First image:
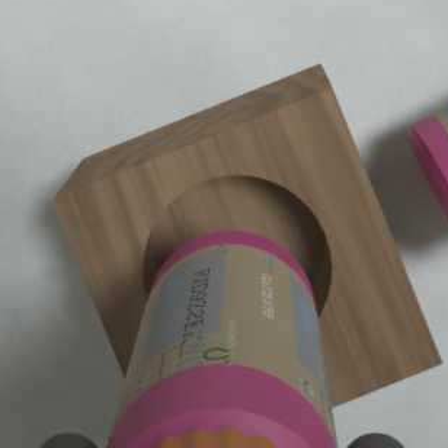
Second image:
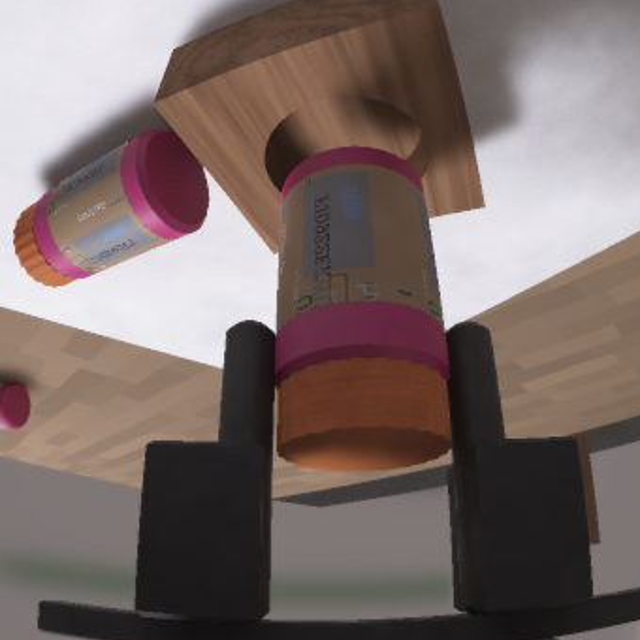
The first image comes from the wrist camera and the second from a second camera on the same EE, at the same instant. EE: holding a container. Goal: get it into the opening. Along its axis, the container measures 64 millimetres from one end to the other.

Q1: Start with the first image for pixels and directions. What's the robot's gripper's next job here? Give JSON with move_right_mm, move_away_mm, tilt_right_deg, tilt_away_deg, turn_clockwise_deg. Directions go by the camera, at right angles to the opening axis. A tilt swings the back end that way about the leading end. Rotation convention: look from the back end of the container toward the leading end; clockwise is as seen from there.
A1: {"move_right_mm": 0.8, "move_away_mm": -1.3, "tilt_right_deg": 0, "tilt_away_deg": 0, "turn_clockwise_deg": 0}
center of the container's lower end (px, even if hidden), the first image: (231, 308)
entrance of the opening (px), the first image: (237, 269)
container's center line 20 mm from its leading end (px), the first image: (227, 376)
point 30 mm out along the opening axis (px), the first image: (233, 359)
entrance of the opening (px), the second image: (347, 161)
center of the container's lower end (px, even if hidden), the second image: (352, 192)
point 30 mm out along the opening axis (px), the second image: (351, 251)
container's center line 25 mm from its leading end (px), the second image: (357, 276)
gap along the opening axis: 12.6 mm
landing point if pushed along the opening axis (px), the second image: (350, 158)
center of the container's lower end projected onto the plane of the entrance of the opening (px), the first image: (233, 275)
